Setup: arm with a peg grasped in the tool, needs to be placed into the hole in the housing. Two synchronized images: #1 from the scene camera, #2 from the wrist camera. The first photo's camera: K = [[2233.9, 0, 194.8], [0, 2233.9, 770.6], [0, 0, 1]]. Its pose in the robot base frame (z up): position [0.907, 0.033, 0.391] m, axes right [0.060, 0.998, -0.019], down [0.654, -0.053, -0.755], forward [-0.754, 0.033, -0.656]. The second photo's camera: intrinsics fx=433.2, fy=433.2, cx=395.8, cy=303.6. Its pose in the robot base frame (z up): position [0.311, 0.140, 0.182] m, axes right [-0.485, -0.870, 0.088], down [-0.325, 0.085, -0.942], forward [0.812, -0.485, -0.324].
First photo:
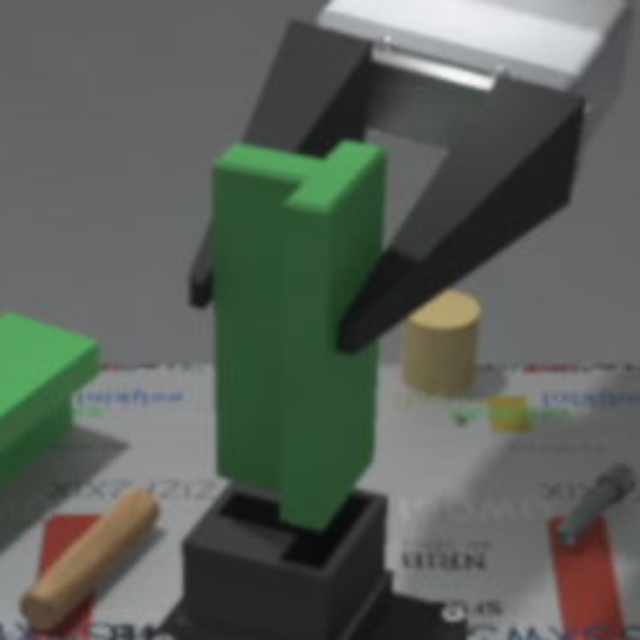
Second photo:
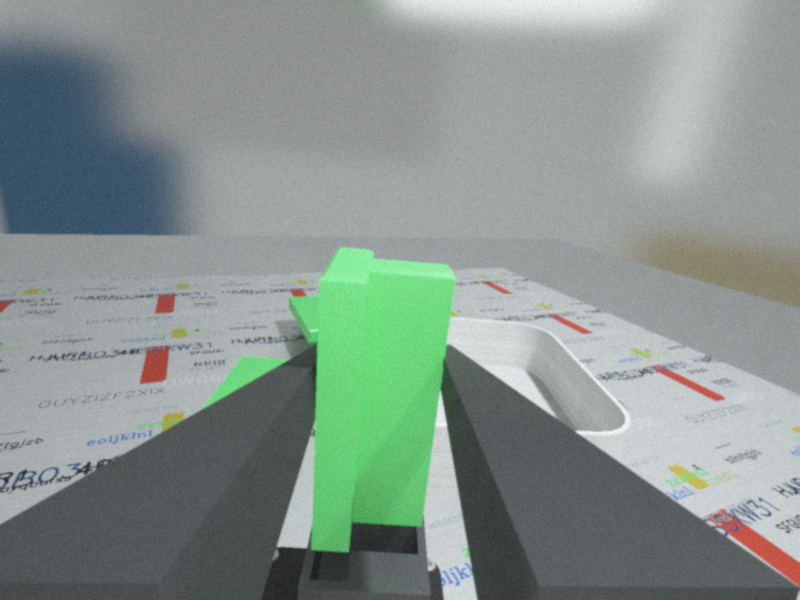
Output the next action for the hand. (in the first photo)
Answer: It's lined up and straight, so push it straight in.
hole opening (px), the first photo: x=286, y=518
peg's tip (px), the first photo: x=286, y=483
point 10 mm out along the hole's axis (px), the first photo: x=286, y=486
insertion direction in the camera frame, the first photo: [0.02, 0.75, 0.66]
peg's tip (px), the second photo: x=370, y=512
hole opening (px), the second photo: x=368, y=536
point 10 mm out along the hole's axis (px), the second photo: x=370, y=514
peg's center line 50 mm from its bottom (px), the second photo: x=381, y=387
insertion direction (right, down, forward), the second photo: [-0.09, 0.94, 0.32]
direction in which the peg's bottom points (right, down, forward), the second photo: [-0.09, 0.94, 0.32]
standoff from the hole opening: 11.1 mm
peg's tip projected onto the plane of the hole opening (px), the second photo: x=368, y=536
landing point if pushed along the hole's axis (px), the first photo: x=286, y=518
